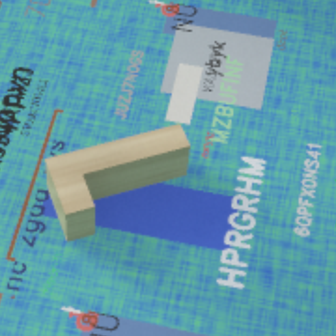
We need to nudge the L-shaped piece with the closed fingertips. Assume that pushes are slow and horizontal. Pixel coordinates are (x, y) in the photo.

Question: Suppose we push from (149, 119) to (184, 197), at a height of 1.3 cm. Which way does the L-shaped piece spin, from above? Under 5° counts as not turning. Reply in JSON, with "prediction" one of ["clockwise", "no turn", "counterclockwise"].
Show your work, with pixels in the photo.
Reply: In the photo, it goes mostly down.
The center of mass is at (108, 176).
The push's line passes right of the center of mass.
Pushing down, right of the center of mass, turns it clockwise.
Answer: {"prediction": "clockwise"}
